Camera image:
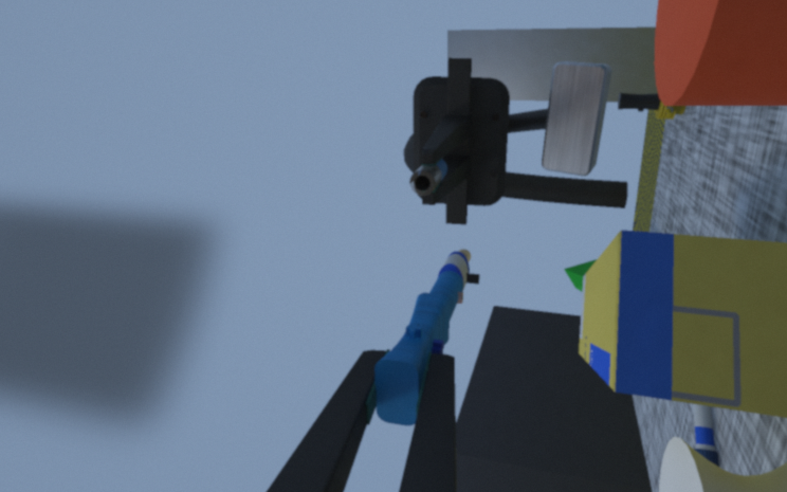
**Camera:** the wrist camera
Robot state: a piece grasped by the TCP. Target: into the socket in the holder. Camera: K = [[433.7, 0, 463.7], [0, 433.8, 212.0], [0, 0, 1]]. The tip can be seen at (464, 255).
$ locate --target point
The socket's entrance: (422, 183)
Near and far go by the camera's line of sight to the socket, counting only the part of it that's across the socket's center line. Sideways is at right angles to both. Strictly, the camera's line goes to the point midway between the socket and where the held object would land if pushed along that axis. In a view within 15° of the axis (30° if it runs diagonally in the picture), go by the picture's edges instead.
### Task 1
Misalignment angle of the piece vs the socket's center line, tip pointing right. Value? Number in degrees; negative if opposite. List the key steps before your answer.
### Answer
Tip at (464, 255)
50 mm back along its center line: (431, 322)
If it were straight, that would be at (444, 324)
The difference has a component of 12.2 px left
At about 3.67 px/mm, that's 12.2 / 3.67 = 3.3 mm
Its tail end leans asin(3.3 / 50) = 4° that way, so its tip points right
Final answer: +4
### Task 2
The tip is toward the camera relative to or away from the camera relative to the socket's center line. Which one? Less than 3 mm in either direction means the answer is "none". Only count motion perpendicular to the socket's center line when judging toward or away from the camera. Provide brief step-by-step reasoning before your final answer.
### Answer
Tip at (464, 255), socket at (422, 183)
Gap along the axis ≈ 0.3 mm
Pushed straight in, it lands at (464, 255)
Its miss has a component of 44.7 px away from the camera
Scale that way ≈ 2.52 px/mm
Offset = 44.7 / 2.52 = 17.7 mm
Final answer: Away
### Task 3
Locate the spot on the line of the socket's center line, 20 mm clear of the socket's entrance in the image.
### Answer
(409, 196)
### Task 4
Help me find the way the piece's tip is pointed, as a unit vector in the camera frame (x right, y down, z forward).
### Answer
[0.18, -0.27, 0.95]
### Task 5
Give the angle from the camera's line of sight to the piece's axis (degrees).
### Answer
24°
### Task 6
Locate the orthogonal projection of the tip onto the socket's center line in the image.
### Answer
(422, 183)
